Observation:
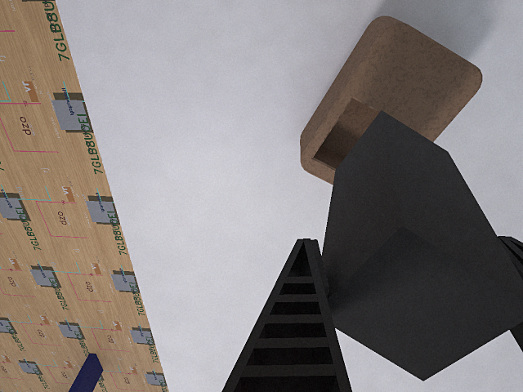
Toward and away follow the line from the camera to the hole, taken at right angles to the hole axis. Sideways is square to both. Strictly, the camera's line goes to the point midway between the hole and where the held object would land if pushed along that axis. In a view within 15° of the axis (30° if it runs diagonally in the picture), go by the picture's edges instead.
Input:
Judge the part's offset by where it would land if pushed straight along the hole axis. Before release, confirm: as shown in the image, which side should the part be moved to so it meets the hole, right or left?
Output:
Left
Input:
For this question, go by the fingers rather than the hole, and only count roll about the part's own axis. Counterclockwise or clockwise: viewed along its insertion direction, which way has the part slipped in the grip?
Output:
It has slipped clockwise in the grip.
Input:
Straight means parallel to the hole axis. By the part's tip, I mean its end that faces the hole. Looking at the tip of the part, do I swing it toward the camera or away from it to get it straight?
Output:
Toward
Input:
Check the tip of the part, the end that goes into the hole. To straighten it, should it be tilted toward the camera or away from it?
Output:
Toward the camera
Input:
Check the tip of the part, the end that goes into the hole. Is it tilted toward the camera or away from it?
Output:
Away from it
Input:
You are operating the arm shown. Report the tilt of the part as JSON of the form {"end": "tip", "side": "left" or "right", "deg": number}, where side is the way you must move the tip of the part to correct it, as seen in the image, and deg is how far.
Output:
{"end": "tip", "side": "left", "deg": 6}
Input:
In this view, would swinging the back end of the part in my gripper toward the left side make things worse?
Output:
Yes
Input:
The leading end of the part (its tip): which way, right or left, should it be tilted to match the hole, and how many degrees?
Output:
Left, 6°
